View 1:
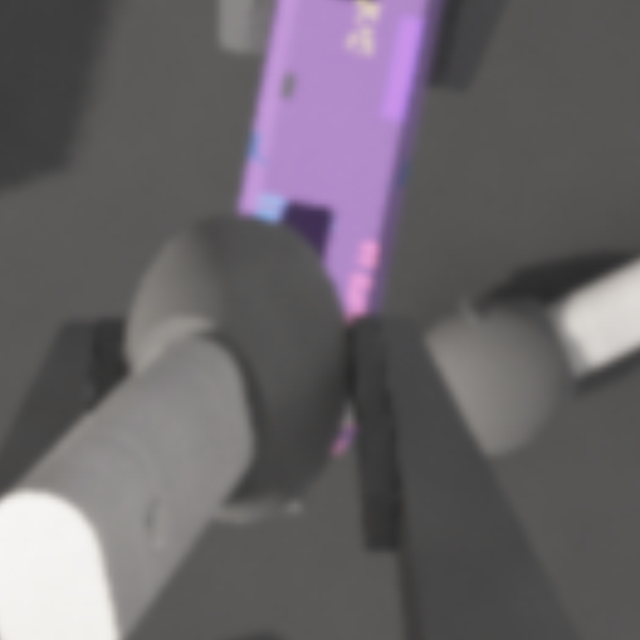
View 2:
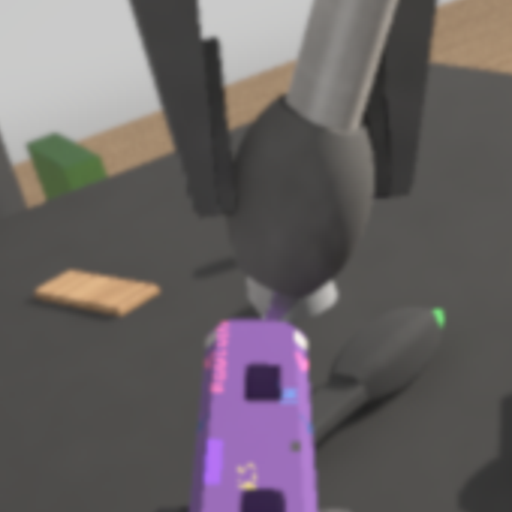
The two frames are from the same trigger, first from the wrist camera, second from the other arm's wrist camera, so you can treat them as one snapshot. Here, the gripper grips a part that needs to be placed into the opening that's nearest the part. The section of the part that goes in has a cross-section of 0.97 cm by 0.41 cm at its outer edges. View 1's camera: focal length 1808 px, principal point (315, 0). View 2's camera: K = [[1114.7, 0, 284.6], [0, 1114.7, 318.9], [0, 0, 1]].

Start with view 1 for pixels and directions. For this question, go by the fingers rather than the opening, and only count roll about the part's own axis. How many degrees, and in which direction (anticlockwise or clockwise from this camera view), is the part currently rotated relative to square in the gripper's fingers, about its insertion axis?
11°, anticlockwise
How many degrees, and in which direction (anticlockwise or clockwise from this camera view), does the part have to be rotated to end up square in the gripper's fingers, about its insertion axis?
11°, clockwise
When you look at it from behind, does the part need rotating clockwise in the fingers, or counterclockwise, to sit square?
clockwise
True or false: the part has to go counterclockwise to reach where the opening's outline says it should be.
False.
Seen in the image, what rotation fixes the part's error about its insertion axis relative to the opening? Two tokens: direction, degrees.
clockwise 22
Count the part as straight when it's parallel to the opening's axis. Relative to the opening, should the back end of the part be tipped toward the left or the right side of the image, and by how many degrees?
Toward the right side, 14 degrees
